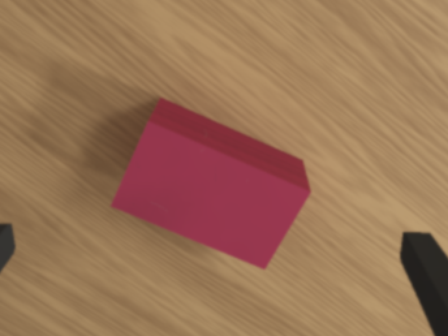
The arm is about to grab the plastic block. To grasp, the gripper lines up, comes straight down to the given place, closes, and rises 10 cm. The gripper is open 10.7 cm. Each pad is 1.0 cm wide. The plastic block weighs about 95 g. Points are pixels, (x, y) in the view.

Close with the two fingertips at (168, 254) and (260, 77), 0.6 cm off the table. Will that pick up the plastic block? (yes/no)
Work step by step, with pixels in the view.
Way in: clear.
The fingers overlap it by 2.5 cm from their tips.
Width at the pads: 4.4 cm
Once gripped, the pads press on it head-on.
Weight: about 95 g
Center of mass: (211, 181), 0.1 cm horizontally from the middle of where it's gripped
The pads can hold that.
Answer: yes
